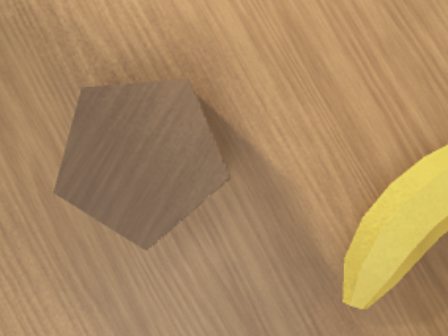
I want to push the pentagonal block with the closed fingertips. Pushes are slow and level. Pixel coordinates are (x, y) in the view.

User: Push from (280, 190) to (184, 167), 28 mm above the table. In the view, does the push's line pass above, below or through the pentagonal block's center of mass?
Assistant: Through it

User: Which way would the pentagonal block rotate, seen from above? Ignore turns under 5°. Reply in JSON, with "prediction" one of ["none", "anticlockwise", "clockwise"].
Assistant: {"prediction": "none"}
